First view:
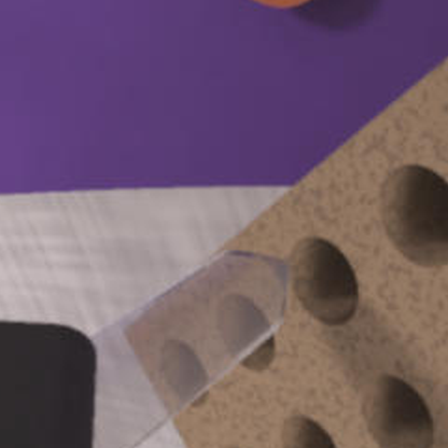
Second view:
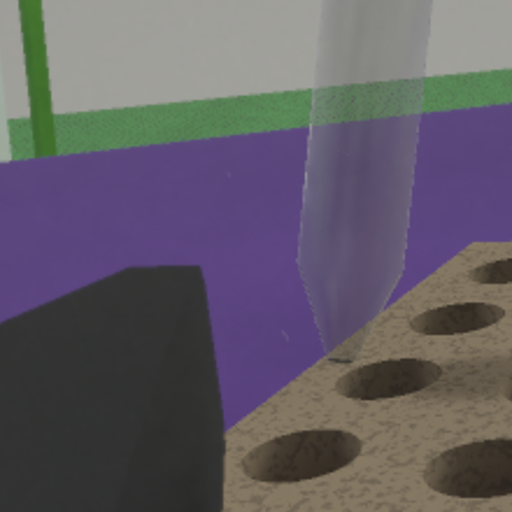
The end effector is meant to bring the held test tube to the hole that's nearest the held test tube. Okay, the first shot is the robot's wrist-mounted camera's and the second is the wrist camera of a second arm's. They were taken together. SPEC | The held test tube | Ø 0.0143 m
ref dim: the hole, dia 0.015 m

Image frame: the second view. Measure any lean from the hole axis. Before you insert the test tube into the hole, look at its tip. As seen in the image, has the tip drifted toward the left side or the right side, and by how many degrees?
The left side, 15.5 degrees
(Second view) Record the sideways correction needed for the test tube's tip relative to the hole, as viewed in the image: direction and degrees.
Right, 15.5°
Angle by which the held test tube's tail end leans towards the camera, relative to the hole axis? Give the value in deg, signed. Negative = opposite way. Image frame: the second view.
-9.6
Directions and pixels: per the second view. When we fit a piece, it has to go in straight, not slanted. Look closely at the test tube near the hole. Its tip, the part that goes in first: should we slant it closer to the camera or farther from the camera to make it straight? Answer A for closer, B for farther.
B
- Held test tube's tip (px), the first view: [280, 267]
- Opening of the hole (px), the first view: [322, 281]
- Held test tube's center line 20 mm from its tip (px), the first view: [218, 313]
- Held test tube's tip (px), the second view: [340, 361]
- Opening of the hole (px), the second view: [388, 378]
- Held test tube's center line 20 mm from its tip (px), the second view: [355, 213]
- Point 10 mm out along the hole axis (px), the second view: [376, 309]
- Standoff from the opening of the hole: 0.0037 m
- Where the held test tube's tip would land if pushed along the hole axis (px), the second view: [344, 386]
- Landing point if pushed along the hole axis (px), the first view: [295, 260]
